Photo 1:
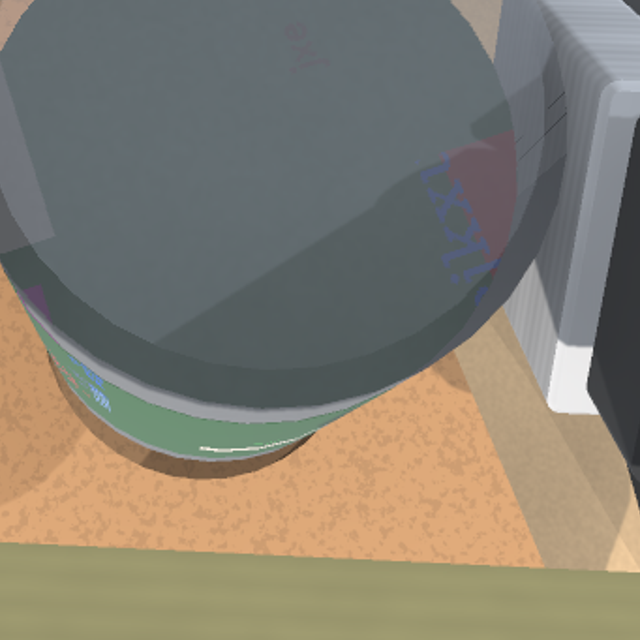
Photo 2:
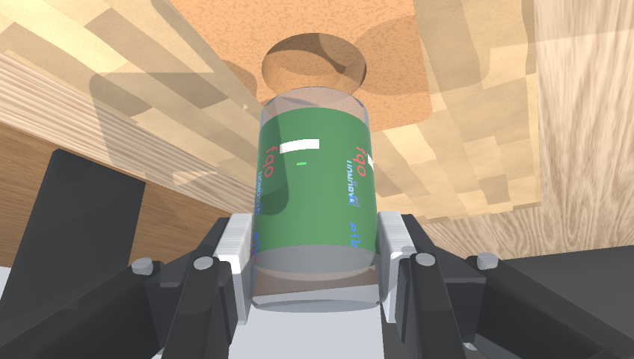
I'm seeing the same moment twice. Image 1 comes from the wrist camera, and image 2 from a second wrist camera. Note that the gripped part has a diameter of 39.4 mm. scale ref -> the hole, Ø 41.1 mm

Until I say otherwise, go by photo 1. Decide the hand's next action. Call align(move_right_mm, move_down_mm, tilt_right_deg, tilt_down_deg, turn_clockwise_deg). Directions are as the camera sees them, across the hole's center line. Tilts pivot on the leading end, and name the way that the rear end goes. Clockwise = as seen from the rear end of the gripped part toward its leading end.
align(0.0, 0.2, 0, 0, 0)
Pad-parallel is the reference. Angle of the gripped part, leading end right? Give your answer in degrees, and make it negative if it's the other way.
0
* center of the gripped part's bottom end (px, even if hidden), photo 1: [209, 280]
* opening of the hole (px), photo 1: [200, 312]
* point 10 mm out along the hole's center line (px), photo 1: [204, 298]
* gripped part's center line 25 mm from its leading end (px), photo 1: [222, 231]
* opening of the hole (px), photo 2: [314, 73]
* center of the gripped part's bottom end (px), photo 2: [314, 117]
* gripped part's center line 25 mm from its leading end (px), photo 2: [315, 178]
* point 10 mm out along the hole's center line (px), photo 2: [314, 94]
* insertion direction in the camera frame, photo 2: [-0.01, -0.90, 0.43]
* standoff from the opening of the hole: 20.5 mm
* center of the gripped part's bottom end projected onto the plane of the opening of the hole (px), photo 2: [314, 74]
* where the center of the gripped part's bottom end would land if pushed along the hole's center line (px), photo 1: [200, 310]
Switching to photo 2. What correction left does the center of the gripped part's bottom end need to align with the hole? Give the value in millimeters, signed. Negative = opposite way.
0.0
